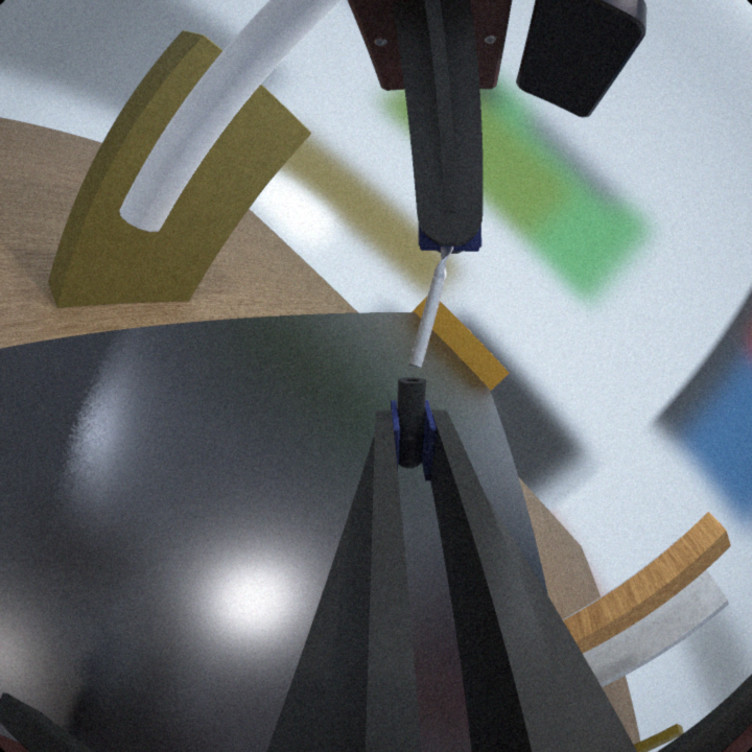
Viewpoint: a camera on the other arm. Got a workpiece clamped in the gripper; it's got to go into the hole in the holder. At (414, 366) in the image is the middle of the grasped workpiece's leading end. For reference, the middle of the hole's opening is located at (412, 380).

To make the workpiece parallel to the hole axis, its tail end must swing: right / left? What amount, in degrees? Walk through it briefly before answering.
Leading end at (414, 366)
30 mm back along its center line: (444, 256)
If it were straight, that would be at (416, 246)
The difference has a component of 29.2 px right
At about 3.94 px/mm, that's 29.2 / 3.94 = 7.4 mm
Its tail end leans asin(7.4 / 30) = 14° that way, so its leading end points left
=> 14° left
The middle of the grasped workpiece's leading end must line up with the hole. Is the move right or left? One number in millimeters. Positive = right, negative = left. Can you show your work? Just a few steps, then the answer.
Leading end at (414, 366), hole at (412, 380)
Gap along the axis ≈ 3.8 mm
Pushed straight in, it lands at (414, 381)
Its miss has a component of 2.0 px right
Scale that way ≈ 3.91 px/mm
Offset = 2.0 / 3.91 = 0.5 mm
=> -0.5
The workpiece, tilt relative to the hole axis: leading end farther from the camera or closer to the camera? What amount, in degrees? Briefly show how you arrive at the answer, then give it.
If it were straight, the workpiece would be seen about 80° from end-on
It's seen about 91° from end-on
Its tail end leans 91 - 80 = 11° farther from the camera, so its leading end points closer to the camera
=> 11° closer
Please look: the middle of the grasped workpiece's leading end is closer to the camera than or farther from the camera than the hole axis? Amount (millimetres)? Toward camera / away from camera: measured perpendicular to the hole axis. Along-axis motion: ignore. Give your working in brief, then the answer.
Leading end at (414, 366), hole at (412, 380)
Gap along the axis ≈ 3.8 mm
Pushed straight in, it lands at (414, 381)
Its miss has a component of 1.4 px closer to the camera
Scale that way ≈ 0.87 px/mm
Offset = 1.4 / 0.87 = 1.6 mm
=> 1.6 mm closer
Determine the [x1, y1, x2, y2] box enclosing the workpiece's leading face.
[408, 364, 421, 368]
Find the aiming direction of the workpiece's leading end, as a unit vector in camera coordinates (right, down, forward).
[-0.28, 0.96, 0.04]
